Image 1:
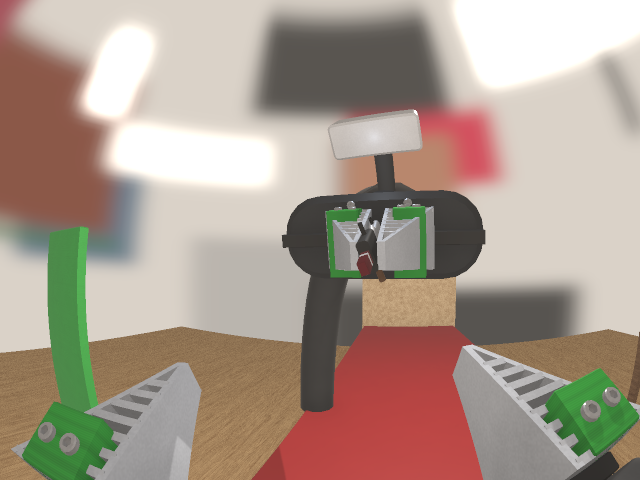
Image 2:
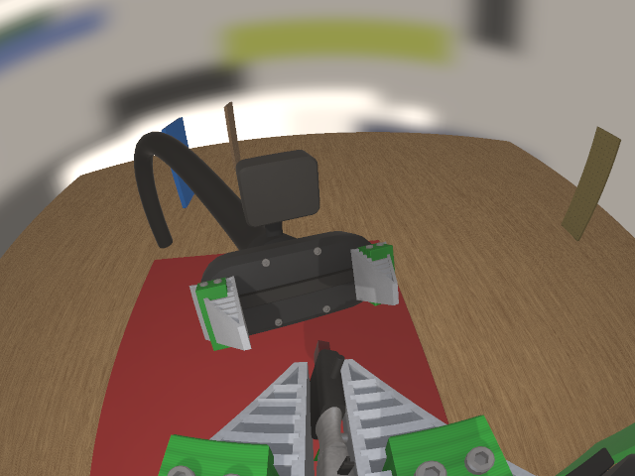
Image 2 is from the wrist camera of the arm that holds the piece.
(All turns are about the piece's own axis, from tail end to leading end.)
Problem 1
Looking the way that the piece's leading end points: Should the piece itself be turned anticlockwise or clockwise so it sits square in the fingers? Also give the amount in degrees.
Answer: Anticlockwise, 18°
